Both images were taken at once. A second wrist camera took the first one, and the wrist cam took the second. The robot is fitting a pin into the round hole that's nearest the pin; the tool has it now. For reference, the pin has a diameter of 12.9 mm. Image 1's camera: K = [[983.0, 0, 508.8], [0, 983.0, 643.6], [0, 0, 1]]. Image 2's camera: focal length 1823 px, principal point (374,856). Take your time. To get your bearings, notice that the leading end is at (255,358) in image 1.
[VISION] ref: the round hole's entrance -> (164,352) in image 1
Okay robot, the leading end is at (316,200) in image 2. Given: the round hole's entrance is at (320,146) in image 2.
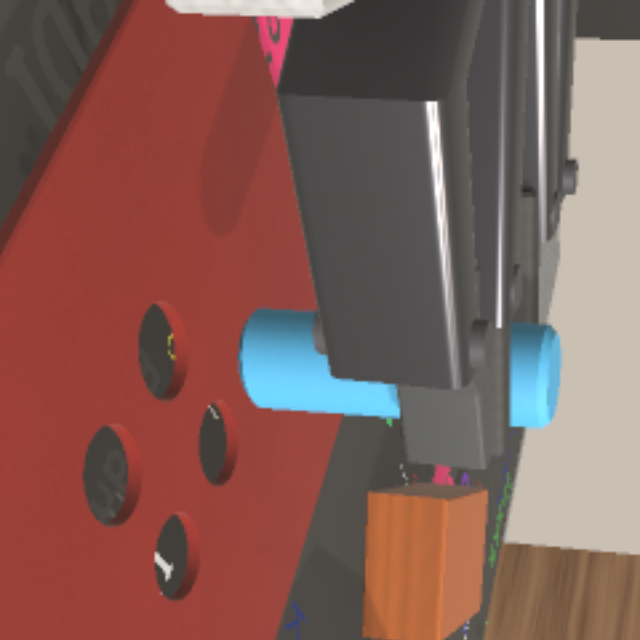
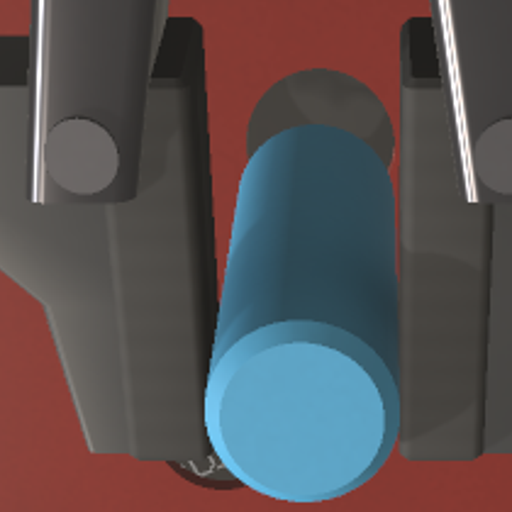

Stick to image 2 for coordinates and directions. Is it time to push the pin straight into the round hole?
Yes. It's lined up and straight, so slide it straight in.
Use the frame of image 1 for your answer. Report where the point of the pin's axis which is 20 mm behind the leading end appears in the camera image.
(399,367)
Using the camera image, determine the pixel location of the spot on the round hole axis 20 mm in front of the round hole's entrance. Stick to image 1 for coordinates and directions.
(302,361)
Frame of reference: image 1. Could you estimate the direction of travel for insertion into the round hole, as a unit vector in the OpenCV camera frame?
[-0.98, -0.11, 0.17]
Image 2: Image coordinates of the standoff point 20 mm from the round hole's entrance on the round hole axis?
(314,230)
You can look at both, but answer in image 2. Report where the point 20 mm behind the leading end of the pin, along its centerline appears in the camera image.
(310,296)
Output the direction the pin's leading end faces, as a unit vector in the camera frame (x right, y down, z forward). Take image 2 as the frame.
[0.00, -0.63, 0.77]
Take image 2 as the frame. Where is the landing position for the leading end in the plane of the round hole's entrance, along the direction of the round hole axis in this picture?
(320,146)
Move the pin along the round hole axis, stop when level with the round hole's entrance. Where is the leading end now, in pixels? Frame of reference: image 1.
(164,352)
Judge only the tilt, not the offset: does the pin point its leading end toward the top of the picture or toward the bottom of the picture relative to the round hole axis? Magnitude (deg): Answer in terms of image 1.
0 deg
